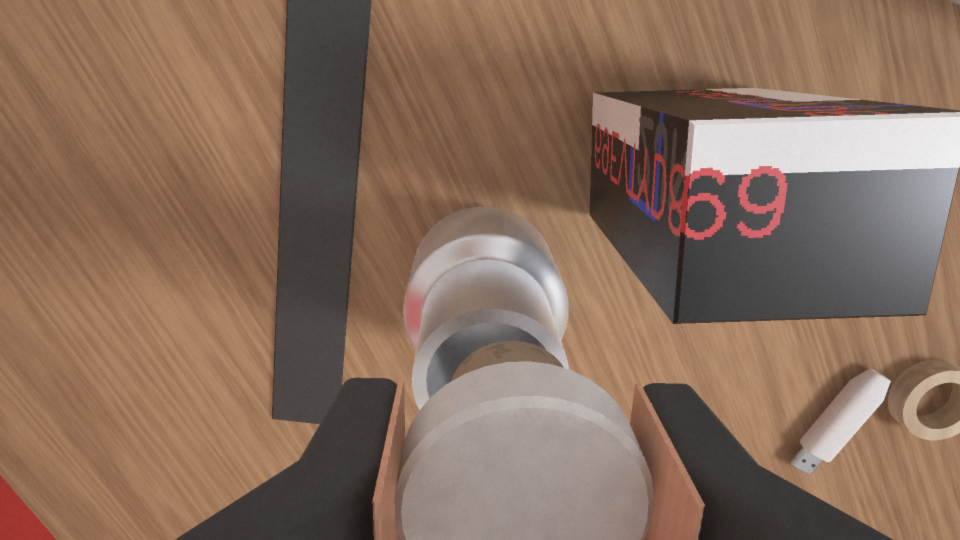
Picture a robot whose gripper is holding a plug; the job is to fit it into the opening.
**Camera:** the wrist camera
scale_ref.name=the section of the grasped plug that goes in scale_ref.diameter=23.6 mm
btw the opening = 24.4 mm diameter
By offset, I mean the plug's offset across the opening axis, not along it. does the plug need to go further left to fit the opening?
yes
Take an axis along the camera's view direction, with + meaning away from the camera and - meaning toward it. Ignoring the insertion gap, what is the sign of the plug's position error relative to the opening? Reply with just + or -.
-
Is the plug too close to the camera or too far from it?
Too close
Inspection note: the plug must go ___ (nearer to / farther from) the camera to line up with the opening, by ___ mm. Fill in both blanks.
Farther from, 3 mm
